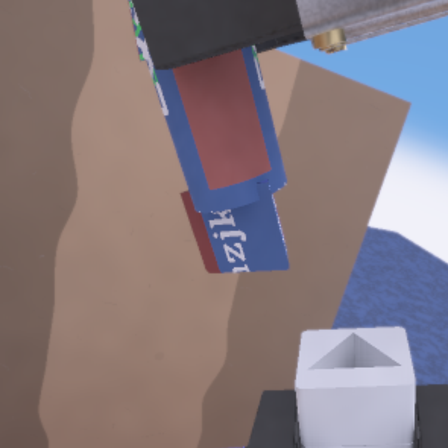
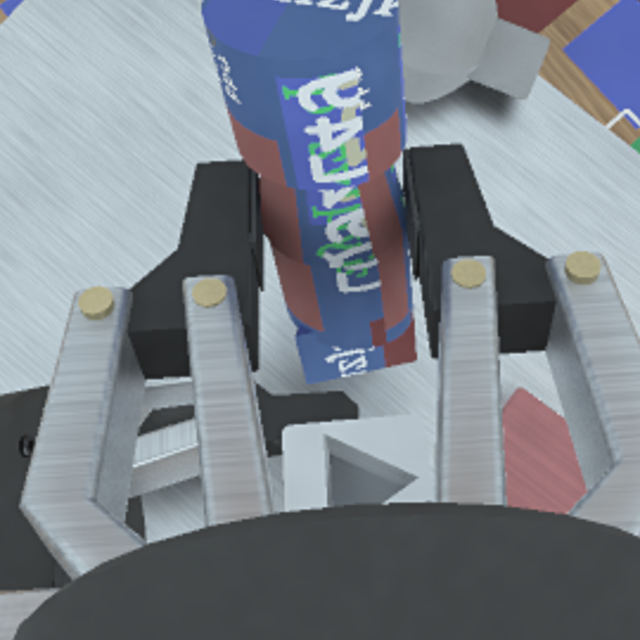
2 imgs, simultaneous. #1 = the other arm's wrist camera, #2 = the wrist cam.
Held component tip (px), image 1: (260, 261)
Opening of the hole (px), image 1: (354, 355)
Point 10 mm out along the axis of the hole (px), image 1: (352, 315)
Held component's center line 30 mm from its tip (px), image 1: (218, 112)
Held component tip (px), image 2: (356, 347)
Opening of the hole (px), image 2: (357, 482)
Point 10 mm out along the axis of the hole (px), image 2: (353, 469)
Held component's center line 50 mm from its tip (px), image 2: (327, 174)
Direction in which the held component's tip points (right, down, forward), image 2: [0.11, 0.64, 0.76]
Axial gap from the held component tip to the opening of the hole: 23 mm
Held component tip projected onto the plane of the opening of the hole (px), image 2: (363, 387)
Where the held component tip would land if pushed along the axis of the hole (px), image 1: (271, 352)

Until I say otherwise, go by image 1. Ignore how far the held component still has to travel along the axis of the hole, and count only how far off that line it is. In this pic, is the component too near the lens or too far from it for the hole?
Too far

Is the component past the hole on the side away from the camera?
Yes

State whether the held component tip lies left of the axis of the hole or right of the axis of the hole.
Left

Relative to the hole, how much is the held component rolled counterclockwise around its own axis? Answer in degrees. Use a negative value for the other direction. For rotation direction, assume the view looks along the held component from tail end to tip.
-23

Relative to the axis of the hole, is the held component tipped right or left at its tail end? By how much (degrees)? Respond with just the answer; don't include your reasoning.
Left, 9°
